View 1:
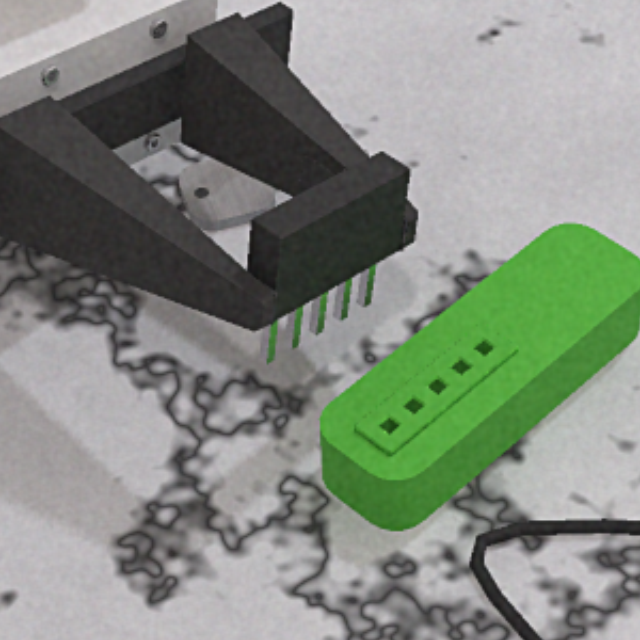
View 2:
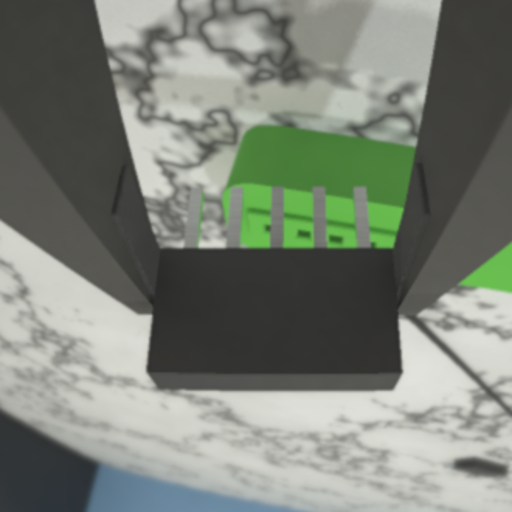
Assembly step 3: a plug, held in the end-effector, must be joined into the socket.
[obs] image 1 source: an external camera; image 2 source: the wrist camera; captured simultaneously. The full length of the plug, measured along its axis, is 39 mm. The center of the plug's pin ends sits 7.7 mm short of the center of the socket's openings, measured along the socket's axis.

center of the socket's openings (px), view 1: [437, 385]
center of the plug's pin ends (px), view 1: [316, 331]
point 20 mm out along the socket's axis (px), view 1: [438, 326]
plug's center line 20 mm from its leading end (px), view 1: [324, 262]
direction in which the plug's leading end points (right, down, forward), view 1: [-0.08, 0.75, 0.66]
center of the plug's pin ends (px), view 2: [278, 190]
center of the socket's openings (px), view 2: [335, 240]
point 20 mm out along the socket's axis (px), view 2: [321, 314]
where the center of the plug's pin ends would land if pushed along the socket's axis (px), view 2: [285, 161]
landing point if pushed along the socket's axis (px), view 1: [317, 353]
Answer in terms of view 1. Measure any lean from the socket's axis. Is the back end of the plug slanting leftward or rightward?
It slants rightward.
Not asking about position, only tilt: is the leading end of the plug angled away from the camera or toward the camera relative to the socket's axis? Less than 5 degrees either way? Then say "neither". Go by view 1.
toward
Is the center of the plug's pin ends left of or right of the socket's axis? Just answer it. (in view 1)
left
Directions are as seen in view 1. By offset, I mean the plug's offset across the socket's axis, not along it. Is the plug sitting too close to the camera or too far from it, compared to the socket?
Too far
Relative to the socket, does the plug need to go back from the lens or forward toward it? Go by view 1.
Forward toward the lens, 10.6 mm.
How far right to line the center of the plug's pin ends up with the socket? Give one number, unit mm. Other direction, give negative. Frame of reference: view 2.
14.5
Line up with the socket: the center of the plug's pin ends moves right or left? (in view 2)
right
